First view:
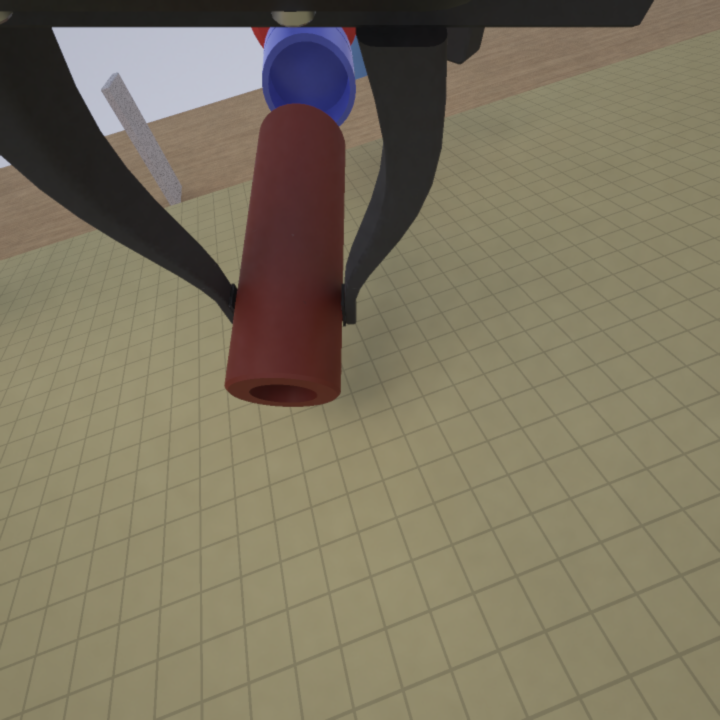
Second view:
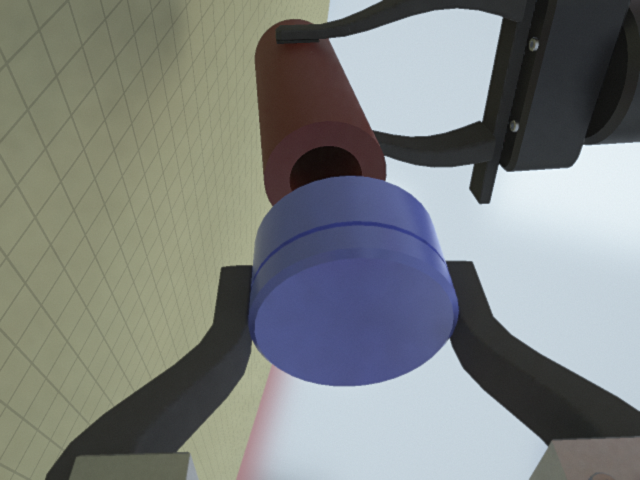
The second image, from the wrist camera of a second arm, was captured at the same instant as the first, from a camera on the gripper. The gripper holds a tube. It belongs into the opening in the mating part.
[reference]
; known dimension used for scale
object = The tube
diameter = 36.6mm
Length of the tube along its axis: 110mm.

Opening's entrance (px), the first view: (309,90)
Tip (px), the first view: (302,146)
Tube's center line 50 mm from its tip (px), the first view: (295,242)
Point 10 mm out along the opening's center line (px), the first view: (310,103)
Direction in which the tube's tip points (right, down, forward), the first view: [0.00, -0.93, 0.36]
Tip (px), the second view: (326,179)
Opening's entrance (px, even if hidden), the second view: (345,251)
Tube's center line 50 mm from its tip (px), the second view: (308,111)
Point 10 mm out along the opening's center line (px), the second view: (342,224)
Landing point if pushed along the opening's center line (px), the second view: (333,263)
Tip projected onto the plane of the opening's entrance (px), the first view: (302,97)
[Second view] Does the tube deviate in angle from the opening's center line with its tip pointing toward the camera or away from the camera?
Toward
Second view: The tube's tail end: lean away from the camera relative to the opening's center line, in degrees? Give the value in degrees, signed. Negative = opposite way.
4
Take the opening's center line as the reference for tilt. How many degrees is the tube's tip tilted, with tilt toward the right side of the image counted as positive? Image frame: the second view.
5°
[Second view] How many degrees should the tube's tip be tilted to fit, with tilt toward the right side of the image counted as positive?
-5°
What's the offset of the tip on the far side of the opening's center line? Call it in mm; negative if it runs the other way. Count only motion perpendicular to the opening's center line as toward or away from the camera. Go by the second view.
4
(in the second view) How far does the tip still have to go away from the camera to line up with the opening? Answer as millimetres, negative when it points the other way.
-4
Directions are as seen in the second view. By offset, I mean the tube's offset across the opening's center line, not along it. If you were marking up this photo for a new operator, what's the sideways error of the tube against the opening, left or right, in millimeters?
Left, 3 mm
